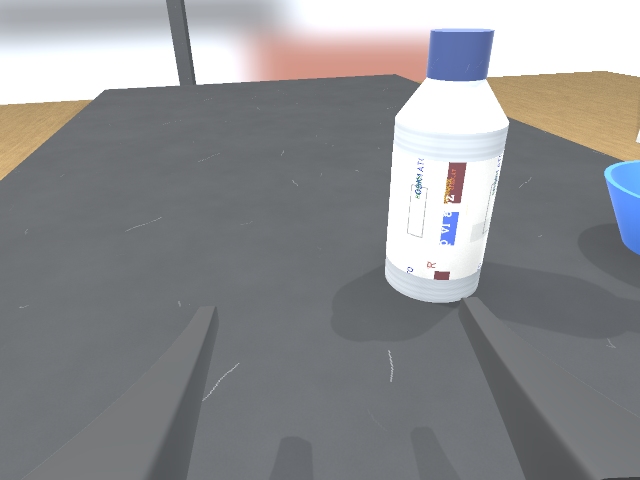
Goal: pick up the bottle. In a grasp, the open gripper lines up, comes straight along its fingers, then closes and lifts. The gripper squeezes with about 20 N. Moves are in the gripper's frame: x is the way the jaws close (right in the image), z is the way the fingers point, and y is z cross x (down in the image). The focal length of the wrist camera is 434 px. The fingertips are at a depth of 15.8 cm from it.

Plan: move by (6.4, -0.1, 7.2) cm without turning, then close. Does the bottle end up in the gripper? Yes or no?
No

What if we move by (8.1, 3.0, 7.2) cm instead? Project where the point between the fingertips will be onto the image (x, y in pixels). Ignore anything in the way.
(477, 266)

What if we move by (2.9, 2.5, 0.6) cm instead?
(409, 347)

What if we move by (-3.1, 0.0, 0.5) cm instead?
(254, 304)
